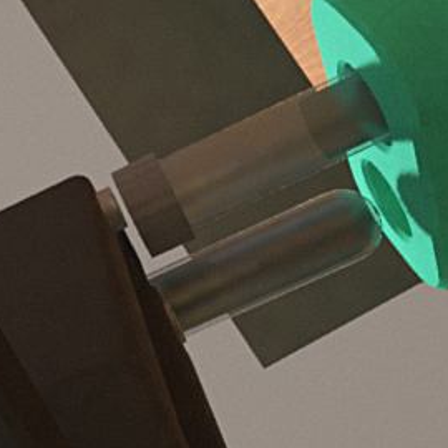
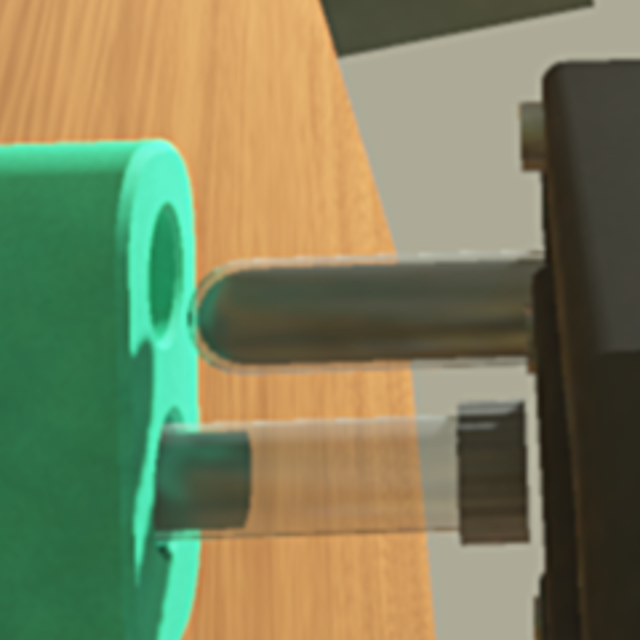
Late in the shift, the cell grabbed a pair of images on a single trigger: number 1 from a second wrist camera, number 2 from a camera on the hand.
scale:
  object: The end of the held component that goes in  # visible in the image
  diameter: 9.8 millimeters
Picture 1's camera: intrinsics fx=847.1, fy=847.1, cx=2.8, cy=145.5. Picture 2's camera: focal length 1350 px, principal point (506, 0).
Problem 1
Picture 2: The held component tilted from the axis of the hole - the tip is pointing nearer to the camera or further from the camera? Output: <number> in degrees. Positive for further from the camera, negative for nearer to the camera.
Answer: 0

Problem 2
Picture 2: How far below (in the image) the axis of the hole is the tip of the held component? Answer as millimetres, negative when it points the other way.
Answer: +3.9

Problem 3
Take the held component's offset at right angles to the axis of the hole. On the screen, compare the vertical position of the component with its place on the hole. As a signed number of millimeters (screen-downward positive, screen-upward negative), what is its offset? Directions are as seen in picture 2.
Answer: +3.9 mm

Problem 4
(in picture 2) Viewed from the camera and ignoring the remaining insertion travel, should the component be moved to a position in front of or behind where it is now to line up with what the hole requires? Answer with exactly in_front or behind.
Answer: behind

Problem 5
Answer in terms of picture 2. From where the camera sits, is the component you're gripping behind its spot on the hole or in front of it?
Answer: In front
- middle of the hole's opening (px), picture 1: (385, 200)
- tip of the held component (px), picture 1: (376, 210)
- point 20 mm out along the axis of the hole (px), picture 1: (251, 261)
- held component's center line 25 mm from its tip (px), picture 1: (203, 288)
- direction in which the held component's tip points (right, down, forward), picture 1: [0.89, -0.44, -0.13]
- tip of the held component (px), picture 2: (189, 318)
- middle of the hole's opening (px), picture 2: (167, 274)
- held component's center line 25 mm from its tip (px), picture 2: (474, 309)
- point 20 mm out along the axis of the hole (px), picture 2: (388, 267)
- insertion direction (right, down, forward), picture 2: [-1.00, 0.03, 0.00]
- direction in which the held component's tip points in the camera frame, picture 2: [-1.00, 0.03, 0.00]
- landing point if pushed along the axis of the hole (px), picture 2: (157, 319)
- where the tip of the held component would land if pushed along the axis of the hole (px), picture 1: (396, 201)

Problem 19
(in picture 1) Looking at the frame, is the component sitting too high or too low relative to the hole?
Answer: Too low

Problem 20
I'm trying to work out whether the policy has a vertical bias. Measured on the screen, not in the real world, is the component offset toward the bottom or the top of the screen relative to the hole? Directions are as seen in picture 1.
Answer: Bottom

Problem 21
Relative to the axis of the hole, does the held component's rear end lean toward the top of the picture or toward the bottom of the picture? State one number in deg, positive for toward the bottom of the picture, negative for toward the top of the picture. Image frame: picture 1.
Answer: 0

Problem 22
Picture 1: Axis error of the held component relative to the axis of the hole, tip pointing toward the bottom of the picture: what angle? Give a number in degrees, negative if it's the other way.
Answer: 0
